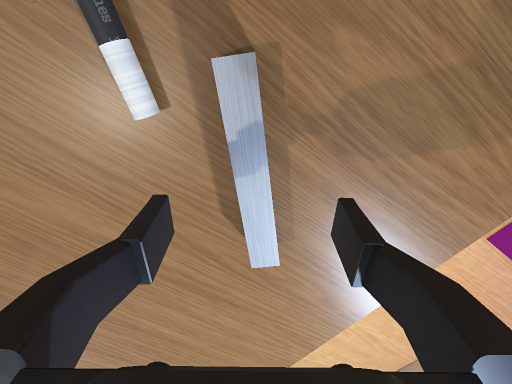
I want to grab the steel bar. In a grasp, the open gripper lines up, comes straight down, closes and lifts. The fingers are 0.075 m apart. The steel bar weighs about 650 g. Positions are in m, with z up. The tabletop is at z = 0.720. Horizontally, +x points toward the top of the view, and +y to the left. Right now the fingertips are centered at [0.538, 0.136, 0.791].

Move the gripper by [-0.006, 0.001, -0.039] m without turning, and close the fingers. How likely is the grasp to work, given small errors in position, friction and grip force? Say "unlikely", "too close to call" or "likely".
unlikely

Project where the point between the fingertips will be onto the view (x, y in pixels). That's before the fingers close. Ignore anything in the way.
[252, 187]

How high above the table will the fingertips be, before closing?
0.032 m

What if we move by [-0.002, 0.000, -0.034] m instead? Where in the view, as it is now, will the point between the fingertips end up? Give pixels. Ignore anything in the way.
[253, 185]

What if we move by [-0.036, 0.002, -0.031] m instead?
[250, 233]

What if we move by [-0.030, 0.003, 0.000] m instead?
[247, 264]
